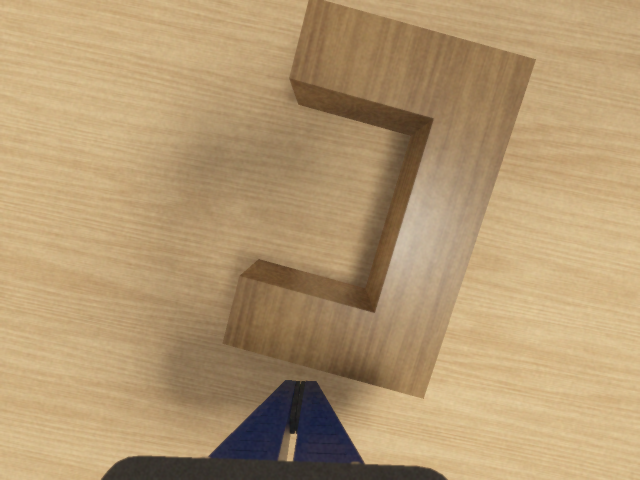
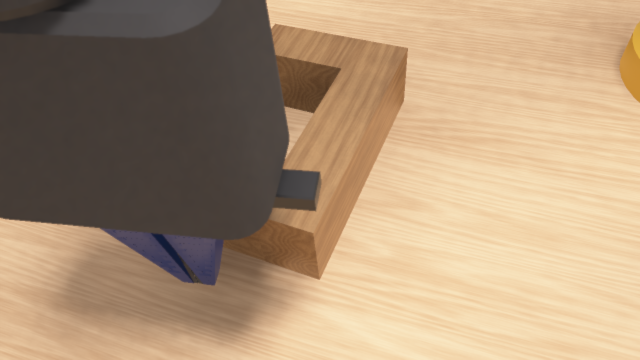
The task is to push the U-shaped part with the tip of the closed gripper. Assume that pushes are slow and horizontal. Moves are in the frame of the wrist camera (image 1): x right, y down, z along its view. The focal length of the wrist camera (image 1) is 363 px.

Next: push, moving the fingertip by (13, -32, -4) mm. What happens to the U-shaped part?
It slides along with almost no turn.

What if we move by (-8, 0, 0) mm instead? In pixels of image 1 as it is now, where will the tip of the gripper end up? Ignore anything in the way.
(280, 387)

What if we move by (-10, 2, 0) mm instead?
(275, 392)

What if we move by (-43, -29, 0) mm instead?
(192, 314)
